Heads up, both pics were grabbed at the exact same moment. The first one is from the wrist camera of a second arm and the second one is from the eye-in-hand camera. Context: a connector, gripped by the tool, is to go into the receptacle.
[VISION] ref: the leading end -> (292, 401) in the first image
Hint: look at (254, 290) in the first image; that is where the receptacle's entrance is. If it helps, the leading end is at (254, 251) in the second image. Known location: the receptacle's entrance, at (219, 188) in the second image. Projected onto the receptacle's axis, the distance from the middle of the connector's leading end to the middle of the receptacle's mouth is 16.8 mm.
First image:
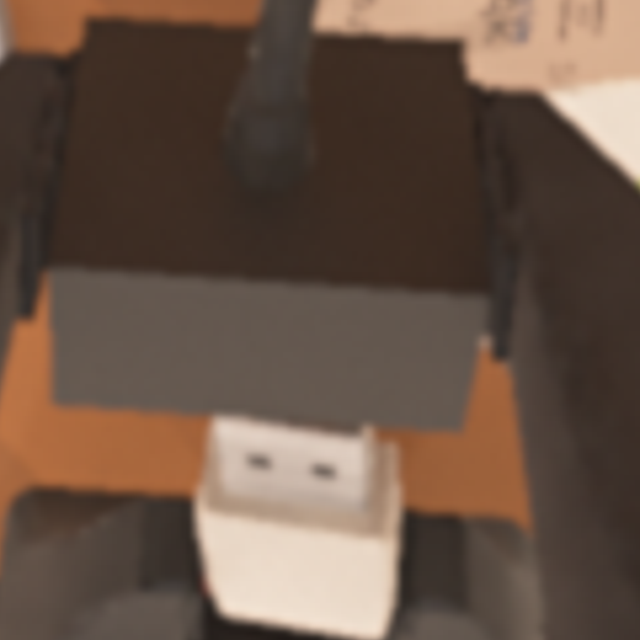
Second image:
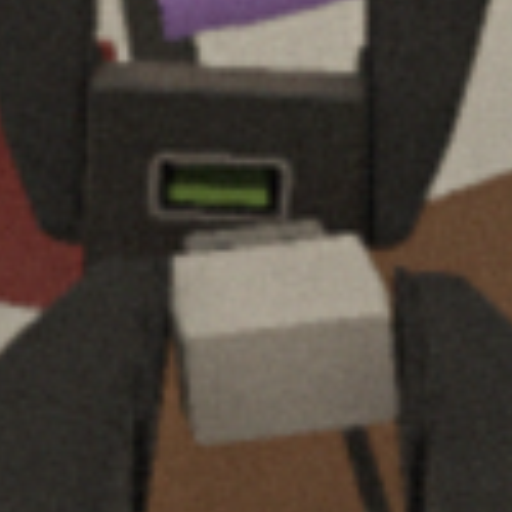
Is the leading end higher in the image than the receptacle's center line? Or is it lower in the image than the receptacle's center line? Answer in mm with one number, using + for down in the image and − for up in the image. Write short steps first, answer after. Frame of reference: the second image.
Leading end at (254, 251), receptacle at (219, 188)
Gap along the axis ≈ 16.8 mm
Pushed straight in, it lands at (257, 206)
Its miss has a component of 18.6 px down in the image
Scale that way ≈ 10.0 px/mm
Offset = 18.6 / 10.0 = 1.9 mm
Final answer: 1.9
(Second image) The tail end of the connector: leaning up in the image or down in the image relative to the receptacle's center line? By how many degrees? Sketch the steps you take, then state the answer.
Leading end at (254, 251)
30 mm back along its center line: (292, 378)
If it were straight, that would be at (247, 363)
The difference has a component of 15.5 px down in the image
At about 14.25 px/mm, that's 15.5 / 14.25 = 1.1 mm
Its tail end leans asin(1.1 / 30) = 2° that way, so its leading end points up in the image
Final answer: 2 deg down
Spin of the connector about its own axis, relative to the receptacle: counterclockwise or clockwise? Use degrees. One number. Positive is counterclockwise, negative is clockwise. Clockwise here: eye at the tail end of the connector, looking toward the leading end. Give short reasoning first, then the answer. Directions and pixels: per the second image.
Across its leading end, its midline runs from (187, 259) to (320, 243)
Matched to the receptacle, that would run from (187, 250) to (320, 252)
So it's rolled about 8° counterclockwise
Final answer: 8
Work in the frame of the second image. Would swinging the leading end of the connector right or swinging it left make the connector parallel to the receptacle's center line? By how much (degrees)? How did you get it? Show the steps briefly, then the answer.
Leading end at (254, 251)
30 mm back along its center line: (292, 378)
If it were straight, that would be at (247, 363)
The difference has a component of 45.0 px right
At about 14.13 px/mm, that's 45.0 / 14.13 = 3.2 mm
Its tail end leans asin(3.2 / 30) = 6° that way, so its leading end points left
Final answer: 6 deg right
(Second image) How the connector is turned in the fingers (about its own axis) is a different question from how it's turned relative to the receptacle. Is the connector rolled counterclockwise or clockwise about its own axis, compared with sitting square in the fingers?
counterclockwise
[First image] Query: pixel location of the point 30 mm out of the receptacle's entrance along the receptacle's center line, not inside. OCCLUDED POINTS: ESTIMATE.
(235, 506)
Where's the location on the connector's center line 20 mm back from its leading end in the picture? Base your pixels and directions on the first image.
(302, 524)
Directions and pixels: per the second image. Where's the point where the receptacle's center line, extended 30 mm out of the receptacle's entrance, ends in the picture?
(205, 271)
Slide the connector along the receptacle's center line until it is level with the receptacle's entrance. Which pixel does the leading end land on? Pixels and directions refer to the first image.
(307, 273)
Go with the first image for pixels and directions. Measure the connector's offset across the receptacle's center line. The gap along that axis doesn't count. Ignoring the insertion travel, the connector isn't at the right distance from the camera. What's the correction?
Bring it closer to the camera.
